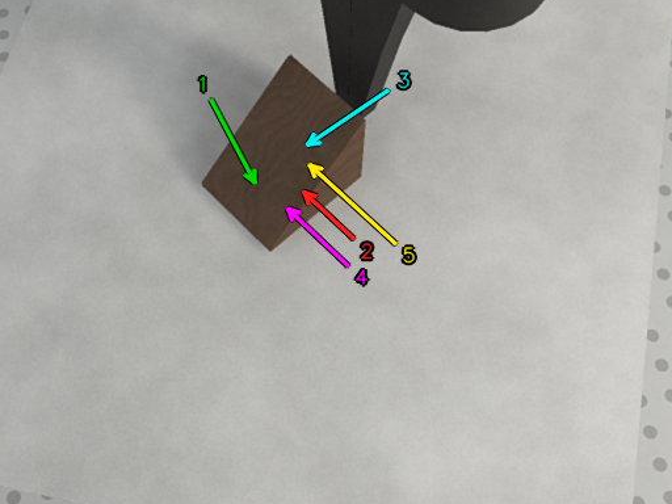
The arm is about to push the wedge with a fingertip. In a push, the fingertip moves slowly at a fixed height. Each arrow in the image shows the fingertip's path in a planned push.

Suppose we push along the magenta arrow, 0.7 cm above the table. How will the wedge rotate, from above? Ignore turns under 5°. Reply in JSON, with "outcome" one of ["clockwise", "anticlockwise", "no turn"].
{"outcome": "clockwise"}
